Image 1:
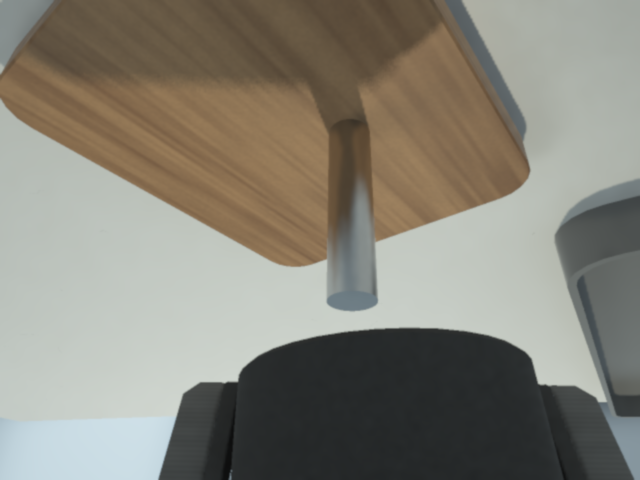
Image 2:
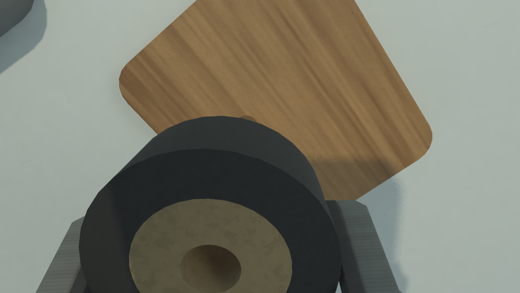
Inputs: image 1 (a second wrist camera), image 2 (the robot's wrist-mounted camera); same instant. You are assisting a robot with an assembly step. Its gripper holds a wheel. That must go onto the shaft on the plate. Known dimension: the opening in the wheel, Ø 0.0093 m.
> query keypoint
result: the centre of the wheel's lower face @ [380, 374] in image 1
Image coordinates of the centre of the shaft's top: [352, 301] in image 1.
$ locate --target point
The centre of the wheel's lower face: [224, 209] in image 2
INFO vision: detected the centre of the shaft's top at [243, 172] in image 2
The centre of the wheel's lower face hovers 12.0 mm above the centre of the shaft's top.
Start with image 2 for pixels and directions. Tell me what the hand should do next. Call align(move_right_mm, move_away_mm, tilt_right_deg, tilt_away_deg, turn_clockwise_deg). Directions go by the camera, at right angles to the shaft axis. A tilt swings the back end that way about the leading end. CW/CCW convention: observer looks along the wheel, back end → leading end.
align(3.4, -2.8, 2, 0, 0)
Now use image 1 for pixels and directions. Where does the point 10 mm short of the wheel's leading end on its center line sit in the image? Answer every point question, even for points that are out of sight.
[387, 452]
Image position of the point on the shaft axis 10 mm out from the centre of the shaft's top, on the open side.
[353, 364]
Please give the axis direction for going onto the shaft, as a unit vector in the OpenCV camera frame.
[0.02, -0.85, 0.52]
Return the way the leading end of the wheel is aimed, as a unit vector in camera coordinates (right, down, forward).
[-0.02, -0.85, 0.52]
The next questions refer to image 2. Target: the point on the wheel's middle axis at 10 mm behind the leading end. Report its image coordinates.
[217, 241]
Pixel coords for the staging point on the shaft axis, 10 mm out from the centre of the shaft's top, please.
[242, 194]
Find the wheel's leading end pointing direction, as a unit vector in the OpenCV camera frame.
[0.01, -0.36, 0.93]
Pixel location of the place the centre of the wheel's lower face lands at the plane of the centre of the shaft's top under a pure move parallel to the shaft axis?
[228, 182]
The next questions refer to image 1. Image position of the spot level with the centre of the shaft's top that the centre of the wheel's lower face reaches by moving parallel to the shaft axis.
[377, 295]
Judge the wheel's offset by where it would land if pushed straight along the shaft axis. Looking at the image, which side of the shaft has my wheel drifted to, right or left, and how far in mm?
Right, 3.9 mm
